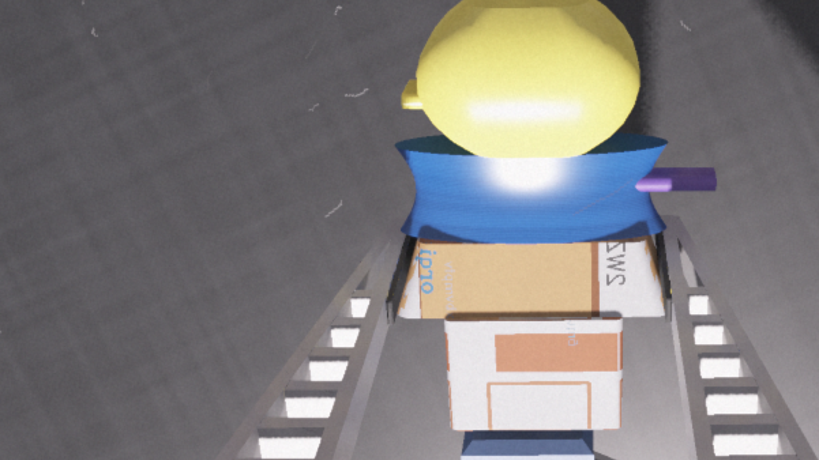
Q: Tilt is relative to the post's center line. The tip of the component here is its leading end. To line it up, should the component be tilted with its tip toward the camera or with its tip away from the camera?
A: Tilt it 4° with its tip away from the camera.
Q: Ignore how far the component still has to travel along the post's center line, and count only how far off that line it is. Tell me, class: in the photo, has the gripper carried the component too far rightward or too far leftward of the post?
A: It has carried it too far rightward.
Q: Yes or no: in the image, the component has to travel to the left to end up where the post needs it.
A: Yes
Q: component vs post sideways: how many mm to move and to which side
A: 1.9 mm, left
